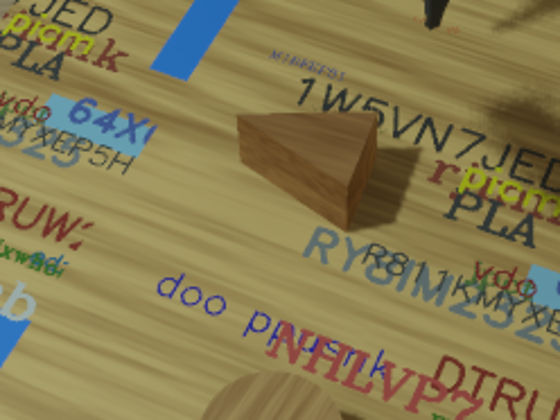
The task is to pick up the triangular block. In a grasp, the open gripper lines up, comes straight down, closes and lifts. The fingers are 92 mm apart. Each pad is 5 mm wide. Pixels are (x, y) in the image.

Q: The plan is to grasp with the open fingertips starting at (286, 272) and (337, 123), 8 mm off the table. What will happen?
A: It's held firmly, and lifts cleanly.
